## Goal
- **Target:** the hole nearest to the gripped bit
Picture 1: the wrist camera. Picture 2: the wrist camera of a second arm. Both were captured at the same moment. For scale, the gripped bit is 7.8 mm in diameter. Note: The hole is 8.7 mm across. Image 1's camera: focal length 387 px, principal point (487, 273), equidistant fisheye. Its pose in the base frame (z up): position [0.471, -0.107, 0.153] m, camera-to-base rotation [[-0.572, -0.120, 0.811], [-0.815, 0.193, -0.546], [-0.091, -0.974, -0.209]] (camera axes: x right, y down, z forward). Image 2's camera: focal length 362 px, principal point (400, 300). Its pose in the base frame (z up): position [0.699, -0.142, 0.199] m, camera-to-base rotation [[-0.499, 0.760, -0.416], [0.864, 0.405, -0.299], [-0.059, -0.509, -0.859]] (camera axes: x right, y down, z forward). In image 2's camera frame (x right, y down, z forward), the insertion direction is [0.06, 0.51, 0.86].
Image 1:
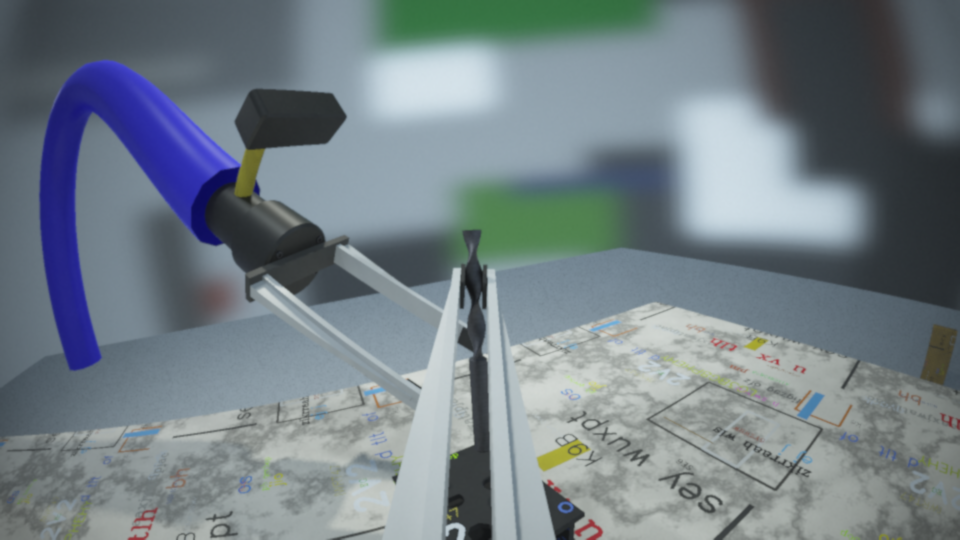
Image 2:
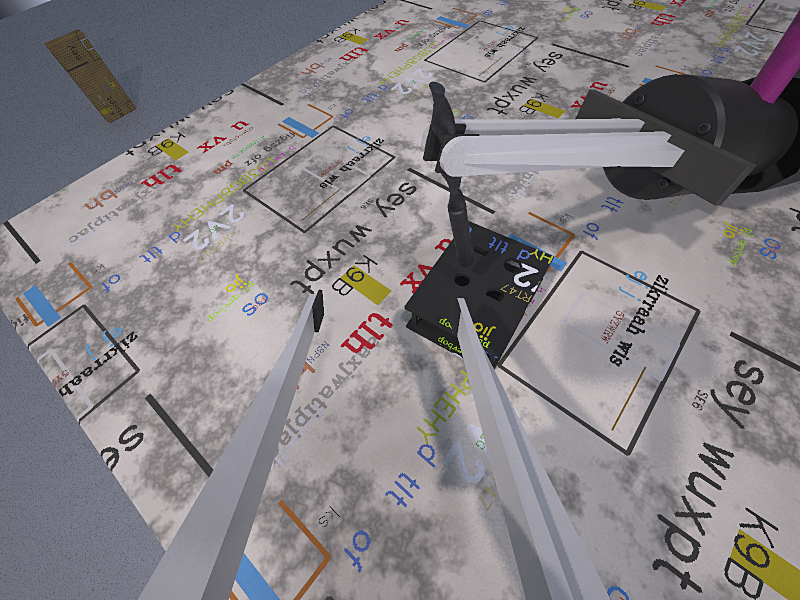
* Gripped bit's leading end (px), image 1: (483, 449)
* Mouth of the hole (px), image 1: (492, 482)
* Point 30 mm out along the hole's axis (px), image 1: (486, 431)
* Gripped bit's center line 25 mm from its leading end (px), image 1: (480, 396)
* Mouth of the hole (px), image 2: (462, 279)
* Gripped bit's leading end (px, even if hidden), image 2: (466, 261)
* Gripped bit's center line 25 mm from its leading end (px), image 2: (461, 231)
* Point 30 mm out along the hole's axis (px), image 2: (467, 245)
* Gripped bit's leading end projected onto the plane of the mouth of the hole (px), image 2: (462, 282)
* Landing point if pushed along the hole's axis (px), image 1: (487, 481)
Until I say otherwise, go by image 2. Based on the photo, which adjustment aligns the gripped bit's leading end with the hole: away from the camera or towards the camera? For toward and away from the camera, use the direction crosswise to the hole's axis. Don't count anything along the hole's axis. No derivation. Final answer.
Away
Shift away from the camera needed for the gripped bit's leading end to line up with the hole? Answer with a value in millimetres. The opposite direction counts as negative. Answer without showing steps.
2.4
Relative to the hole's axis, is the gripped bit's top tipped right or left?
Left
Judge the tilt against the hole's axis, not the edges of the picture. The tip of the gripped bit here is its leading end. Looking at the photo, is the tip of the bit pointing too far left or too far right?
It's pointing too far right.
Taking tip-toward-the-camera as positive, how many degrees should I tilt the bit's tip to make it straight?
5 degrees
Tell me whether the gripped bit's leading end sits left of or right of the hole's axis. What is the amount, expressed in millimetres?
0.6 mm right
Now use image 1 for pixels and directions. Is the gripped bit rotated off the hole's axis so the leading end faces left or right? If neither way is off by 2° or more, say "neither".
Left
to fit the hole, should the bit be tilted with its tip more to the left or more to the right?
right
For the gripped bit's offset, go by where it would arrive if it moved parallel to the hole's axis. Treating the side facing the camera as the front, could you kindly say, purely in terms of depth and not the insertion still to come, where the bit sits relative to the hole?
Behind it
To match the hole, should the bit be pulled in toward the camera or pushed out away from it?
Pulled in
